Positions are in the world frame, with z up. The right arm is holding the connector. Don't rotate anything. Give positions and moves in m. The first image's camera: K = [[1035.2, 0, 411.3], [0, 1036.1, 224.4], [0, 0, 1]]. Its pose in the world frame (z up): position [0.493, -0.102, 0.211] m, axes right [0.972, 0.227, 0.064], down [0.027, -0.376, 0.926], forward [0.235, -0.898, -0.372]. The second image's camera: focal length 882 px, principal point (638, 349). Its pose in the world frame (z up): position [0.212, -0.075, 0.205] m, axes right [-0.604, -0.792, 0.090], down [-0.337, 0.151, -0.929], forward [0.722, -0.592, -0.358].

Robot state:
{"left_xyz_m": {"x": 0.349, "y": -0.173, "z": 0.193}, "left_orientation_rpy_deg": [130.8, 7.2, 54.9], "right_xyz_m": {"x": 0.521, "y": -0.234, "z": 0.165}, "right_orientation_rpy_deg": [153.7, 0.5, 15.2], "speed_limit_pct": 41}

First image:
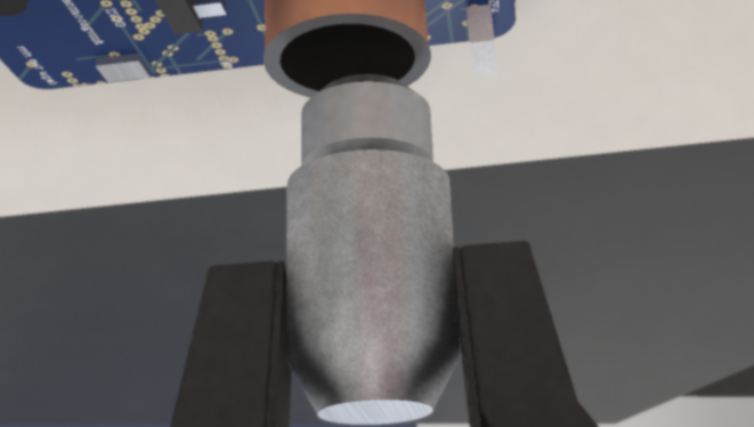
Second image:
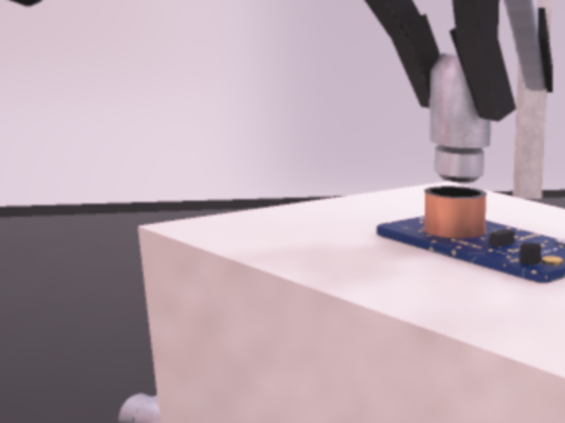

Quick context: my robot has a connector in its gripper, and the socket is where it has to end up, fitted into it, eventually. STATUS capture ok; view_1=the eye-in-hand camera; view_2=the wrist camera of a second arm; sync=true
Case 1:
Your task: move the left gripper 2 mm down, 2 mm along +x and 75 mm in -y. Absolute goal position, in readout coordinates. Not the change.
{"x": 0.351, "y": -0.248, "z": 0.191}
